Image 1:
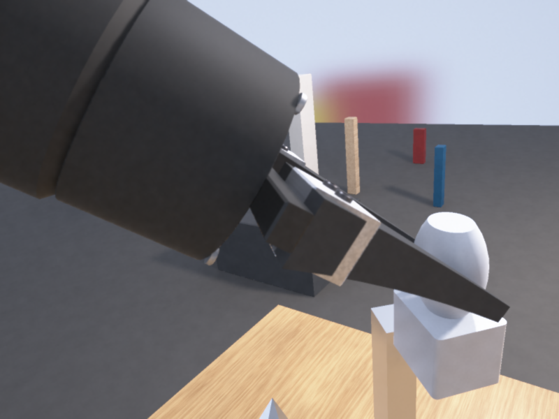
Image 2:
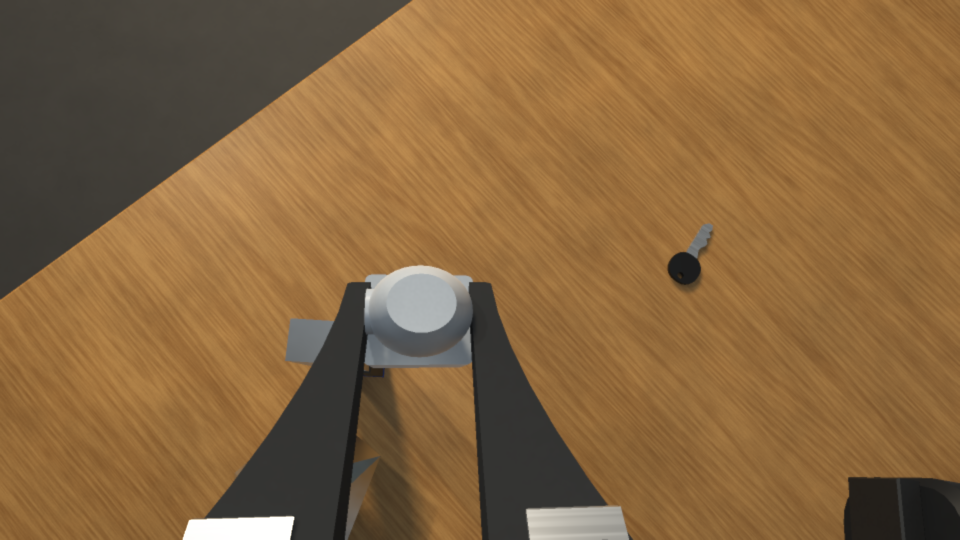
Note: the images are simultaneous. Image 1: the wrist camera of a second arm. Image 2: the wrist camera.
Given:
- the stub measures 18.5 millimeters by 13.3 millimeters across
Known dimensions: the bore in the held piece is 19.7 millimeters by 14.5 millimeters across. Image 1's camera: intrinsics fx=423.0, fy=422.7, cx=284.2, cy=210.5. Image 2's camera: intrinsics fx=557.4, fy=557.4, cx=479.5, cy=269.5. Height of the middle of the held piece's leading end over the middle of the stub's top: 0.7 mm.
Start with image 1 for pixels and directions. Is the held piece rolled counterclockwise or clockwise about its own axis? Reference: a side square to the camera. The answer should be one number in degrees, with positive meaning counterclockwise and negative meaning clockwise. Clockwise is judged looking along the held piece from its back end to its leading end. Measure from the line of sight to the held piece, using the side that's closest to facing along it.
34
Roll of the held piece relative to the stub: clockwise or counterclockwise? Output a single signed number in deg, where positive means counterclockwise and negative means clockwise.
4
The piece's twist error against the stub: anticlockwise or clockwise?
The twist error is anticlockwise.
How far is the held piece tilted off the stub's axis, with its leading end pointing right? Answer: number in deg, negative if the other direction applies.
-1
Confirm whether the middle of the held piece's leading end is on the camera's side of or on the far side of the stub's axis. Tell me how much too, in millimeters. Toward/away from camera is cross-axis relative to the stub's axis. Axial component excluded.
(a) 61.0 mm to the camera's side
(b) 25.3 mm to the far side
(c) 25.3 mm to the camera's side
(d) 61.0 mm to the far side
c
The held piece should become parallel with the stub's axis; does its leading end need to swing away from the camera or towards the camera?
towards
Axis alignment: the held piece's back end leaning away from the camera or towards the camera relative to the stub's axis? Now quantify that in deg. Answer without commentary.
2 degrees towards
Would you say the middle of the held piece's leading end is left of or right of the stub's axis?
right
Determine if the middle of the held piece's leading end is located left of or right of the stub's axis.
right
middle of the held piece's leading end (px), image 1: (442, 361)
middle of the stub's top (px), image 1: (393, 317)
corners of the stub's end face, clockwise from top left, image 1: (370, 308), (399, 303), (417, 327), (386, 333)
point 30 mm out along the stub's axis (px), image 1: (392, 255)
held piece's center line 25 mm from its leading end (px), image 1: (446, 303)
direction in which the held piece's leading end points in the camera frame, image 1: [0.09, 0.92, 0.38]
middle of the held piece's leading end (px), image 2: (417, 328)
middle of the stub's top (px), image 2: (317, 341)
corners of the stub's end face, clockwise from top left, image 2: (290, 318), (349, 322), (345, 364), (285, 360)
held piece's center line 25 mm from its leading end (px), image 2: (419, 319)
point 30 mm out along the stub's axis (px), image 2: (295, 331)
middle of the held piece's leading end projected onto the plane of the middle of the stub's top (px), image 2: (417, 328)
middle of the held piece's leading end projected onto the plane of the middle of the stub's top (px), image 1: (442, 362)
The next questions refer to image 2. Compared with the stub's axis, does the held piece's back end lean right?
yes
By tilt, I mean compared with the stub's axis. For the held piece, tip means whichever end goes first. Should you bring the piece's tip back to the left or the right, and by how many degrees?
The right, 2°
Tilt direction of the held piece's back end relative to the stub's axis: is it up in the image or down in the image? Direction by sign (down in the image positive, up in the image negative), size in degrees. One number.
0
